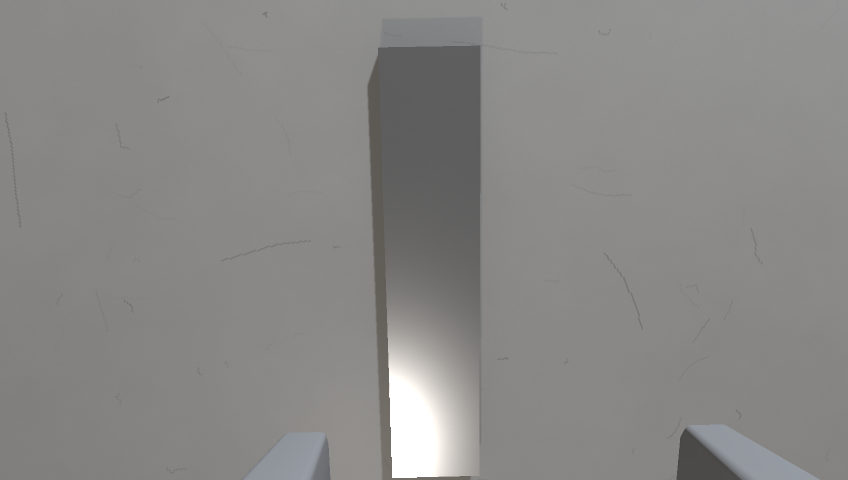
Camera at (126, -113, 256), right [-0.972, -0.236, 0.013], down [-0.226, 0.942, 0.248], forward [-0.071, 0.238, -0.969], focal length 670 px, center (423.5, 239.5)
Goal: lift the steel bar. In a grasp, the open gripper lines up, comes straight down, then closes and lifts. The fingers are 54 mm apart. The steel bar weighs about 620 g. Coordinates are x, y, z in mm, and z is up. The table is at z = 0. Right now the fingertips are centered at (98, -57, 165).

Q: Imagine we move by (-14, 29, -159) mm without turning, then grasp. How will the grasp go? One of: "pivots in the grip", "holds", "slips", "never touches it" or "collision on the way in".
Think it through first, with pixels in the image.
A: Open fingertips: (399, 309) and (534, 307)
Their height above the table: 6 mm
Way in: a finger hits the steel bar at (396, 299).
Answer: collision on the way in
